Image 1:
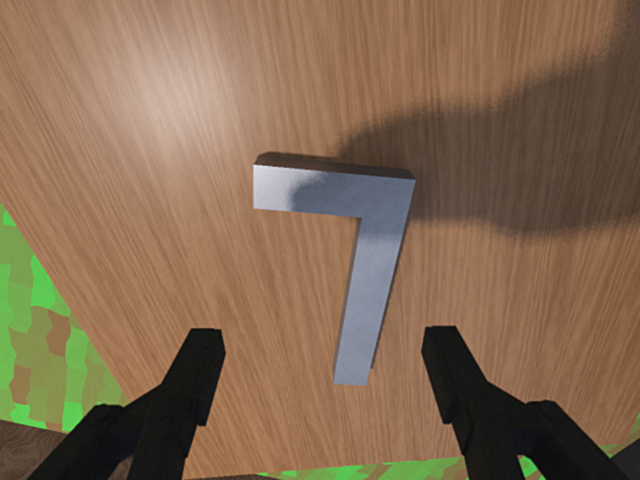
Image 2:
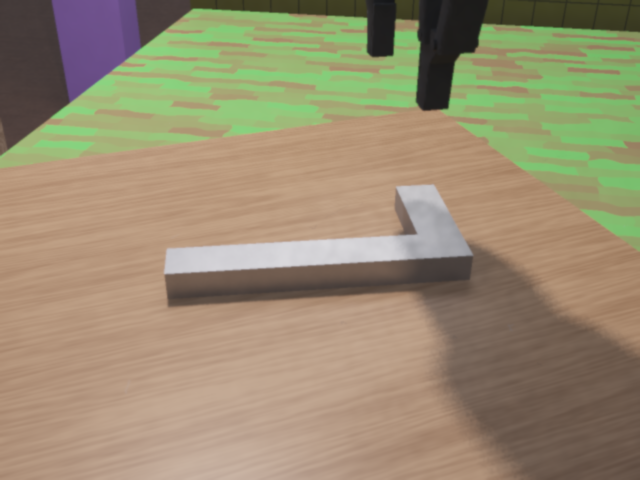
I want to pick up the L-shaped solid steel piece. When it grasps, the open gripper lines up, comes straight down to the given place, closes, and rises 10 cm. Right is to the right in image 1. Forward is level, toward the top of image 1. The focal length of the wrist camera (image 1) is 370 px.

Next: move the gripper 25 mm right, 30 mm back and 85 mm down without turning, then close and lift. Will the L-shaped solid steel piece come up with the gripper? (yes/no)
yes
